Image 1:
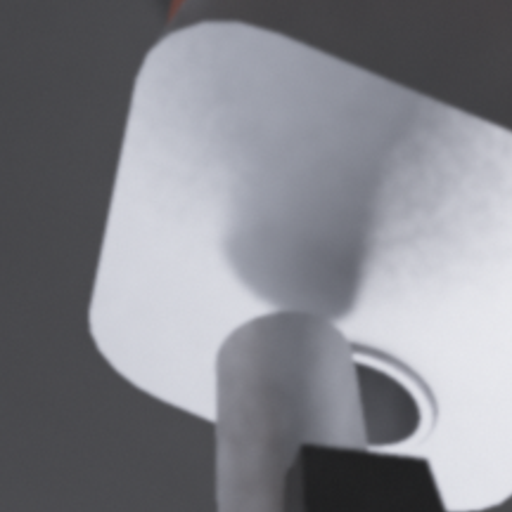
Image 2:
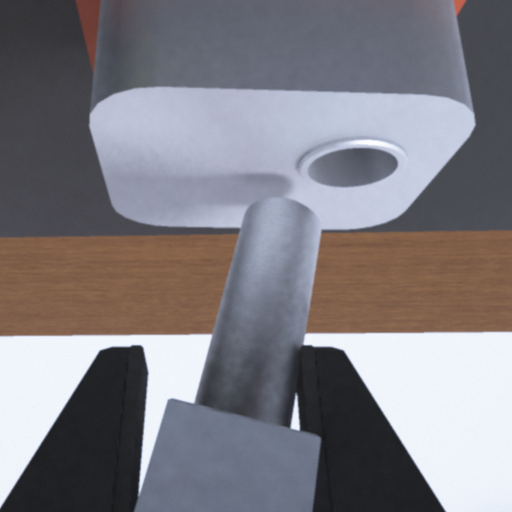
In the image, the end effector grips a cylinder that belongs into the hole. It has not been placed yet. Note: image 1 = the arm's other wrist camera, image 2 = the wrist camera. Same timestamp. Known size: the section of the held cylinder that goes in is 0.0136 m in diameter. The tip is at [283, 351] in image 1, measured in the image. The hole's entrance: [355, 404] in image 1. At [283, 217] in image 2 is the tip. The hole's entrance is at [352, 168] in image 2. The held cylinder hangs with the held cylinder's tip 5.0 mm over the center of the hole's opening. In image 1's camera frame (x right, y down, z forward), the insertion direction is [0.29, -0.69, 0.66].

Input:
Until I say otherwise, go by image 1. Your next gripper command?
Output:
Tilt the cylinder's back end 19° left and 13° away from the camera, pivoting on its tip. Shift the cylinder 9 mm right and 11 mm away from the camera. Then slide it straight in.
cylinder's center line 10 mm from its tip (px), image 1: [289, 423]
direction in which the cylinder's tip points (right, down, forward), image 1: [-0.08, -0.61, 0.78]
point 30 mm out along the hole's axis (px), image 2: [368, 352]
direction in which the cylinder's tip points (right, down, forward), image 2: [0.22, -0.73, 0.65]
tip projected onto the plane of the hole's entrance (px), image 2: [282, 190]
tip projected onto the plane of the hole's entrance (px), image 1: [298, 315]
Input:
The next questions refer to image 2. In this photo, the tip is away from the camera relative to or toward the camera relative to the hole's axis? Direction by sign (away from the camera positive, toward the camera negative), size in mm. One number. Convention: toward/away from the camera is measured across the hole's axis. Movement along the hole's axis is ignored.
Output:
+7
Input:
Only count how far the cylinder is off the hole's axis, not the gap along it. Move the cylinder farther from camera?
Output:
No
